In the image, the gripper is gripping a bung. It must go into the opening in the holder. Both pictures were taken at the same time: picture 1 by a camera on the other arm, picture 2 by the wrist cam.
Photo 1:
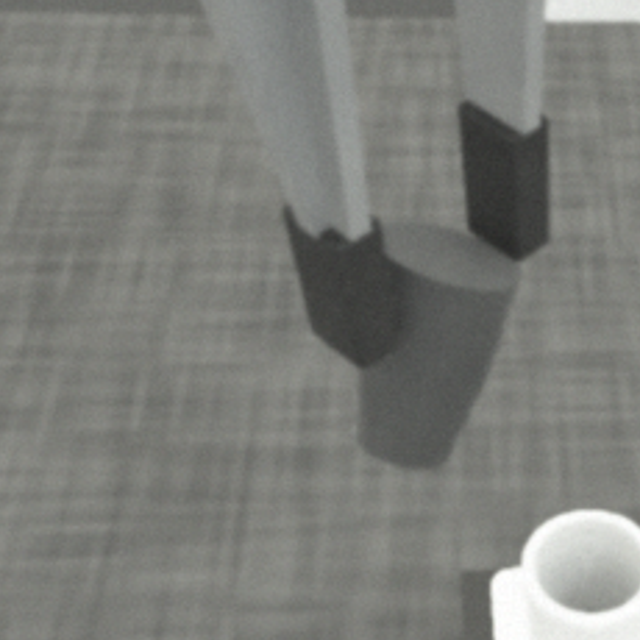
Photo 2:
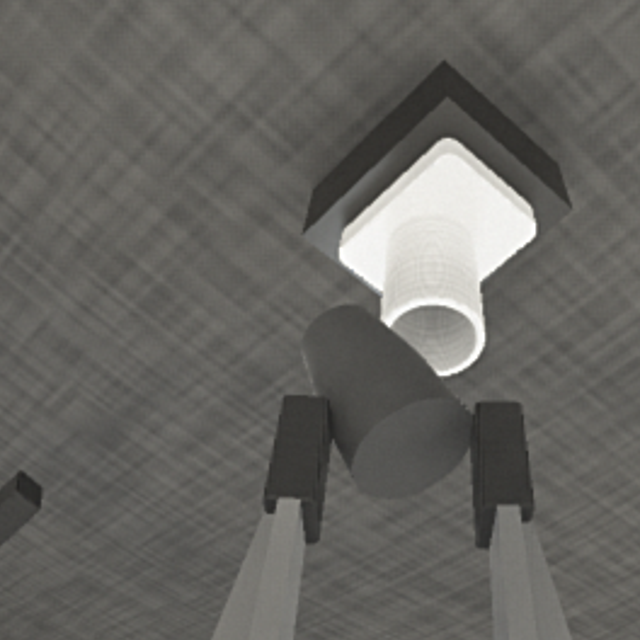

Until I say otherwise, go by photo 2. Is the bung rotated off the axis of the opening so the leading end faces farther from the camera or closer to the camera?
farther
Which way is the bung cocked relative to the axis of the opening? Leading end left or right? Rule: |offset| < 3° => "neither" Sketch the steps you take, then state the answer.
Leading end at [340, 339]
30 mm back along its center line: [403, 434]
If it were straight, that would be at [326, 447]
The difference has a component of 76.4 px right
At about 5.74 px/mm, that's 76.4 / 5.74 = 13.3 mm
Its back end leans asin(13.3 / 30) = 26° that way, so its leading end points left
Final answer: left
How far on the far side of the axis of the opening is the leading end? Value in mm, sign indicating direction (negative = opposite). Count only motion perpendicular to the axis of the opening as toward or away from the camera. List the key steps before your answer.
Photo 2: leading end at [340, 339], opening at [432, 339]
Photo 1: leading end at [403, 441], opening at [590, 564]
Let g be the gap along the axis, d the offset away from photo 2's camera, and s the offset to the right in photo 2
s ≈ -20.7 mm
In photo 2 it looks -0.3 mm out along the axis: 0.64 g + 0.76 d + 0.06 s = -0.3
In photo 1 it looks 19.6 mm out along the axis: 0.56 g - 0.55 d + 0.62 s = 19.6
Solving: g = 32.4 mm, d = -26.0 mm
Final answer: -26.0
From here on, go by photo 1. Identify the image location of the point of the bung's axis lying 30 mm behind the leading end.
[443, 281]
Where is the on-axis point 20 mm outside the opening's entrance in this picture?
[594, 504]
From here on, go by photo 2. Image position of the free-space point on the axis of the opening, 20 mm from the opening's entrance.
[432, 393]
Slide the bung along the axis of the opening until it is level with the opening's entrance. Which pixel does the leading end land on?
[352, 250]
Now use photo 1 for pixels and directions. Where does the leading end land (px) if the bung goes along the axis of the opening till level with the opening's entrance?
[422, 548]
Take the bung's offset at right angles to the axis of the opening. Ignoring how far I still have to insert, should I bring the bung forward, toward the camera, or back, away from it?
I should bring it forward.
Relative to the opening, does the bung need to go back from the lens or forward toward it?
Forward toward the lens, 6.2 mm.
